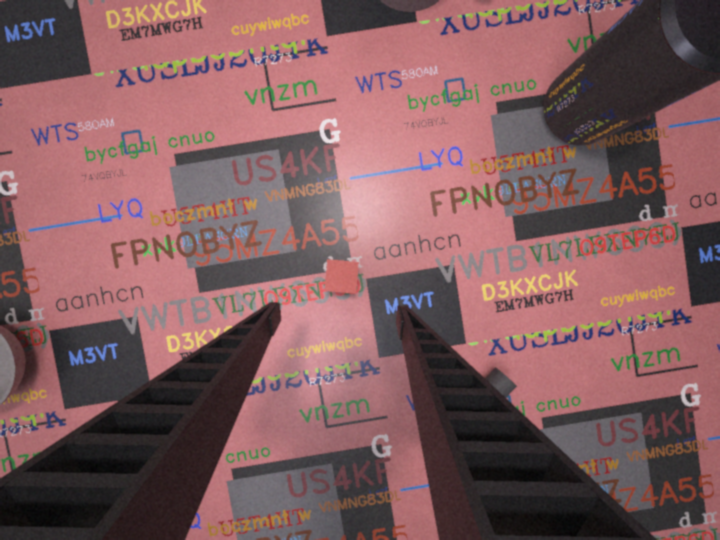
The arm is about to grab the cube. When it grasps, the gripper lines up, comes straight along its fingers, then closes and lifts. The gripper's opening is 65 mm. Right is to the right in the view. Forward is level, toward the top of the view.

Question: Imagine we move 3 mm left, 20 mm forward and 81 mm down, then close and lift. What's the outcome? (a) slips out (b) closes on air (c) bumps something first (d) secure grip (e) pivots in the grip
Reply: b
